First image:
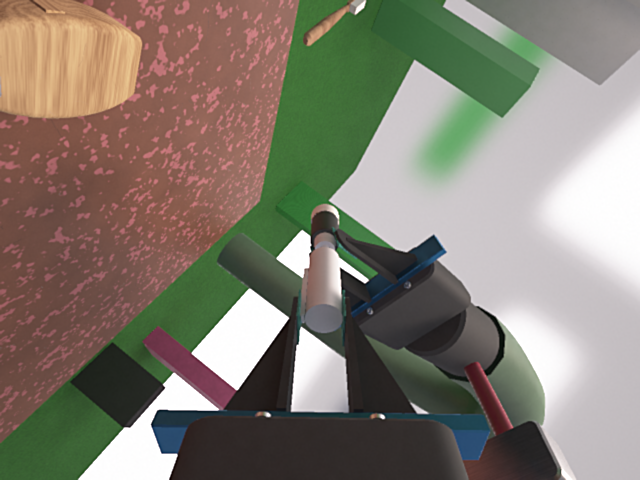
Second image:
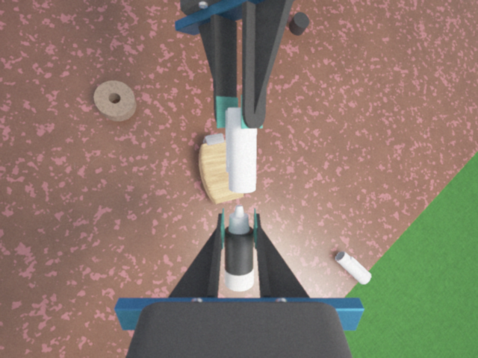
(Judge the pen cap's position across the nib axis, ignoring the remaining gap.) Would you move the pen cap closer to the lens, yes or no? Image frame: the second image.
Yes

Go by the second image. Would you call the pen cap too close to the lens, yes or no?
No

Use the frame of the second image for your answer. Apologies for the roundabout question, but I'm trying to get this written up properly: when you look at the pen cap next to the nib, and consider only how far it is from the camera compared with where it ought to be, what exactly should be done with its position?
Move it closer to the camera

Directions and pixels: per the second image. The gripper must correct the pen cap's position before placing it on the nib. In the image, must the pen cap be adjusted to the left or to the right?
To the left
